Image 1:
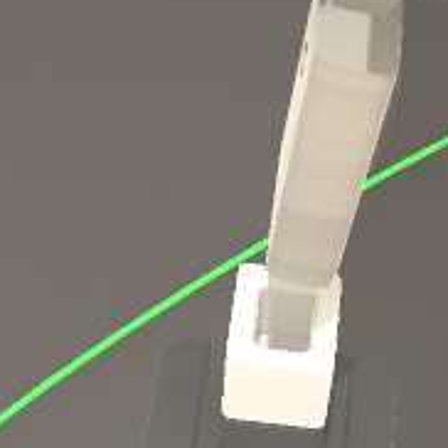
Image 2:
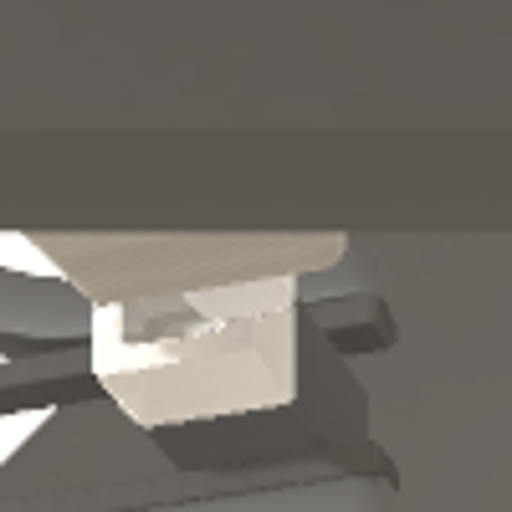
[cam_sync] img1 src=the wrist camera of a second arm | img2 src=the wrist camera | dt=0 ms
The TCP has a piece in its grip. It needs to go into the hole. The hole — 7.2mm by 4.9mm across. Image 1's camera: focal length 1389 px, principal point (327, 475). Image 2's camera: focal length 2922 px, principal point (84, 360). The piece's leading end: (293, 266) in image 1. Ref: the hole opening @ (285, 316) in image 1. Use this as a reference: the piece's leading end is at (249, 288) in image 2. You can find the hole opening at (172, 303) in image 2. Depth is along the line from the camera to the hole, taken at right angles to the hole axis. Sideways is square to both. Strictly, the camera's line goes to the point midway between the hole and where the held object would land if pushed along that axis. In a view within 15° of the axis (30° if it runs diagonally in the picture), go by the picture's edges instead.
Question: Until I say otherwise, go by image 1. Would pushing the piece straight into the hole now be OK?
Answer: No. Swing the piece's rear end 5° left, pivoting on its tip. Move the piece 5.5 mm closer to the camera. Then guide it straight in.
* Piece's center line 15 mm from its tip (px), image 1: (326, 133)
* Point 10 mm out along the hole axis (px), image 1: (295, 231)
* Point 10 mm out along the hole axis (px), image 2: (112, 228)
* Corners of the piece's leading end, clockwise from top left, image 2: (202, 267), (295, 251), (297, 309), (204, 325)
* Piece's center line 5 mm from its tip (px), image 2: (222, 257)
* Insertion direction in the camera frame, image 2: [0.40, 0.45, 0.80]
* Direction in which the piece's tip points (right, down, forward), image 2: [0.38, 0.37, 0.85]
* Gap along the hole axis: 0.4 mm
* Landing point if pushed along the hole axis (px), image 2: (251, 291)
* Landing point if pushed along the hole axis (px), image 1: (292, 269)
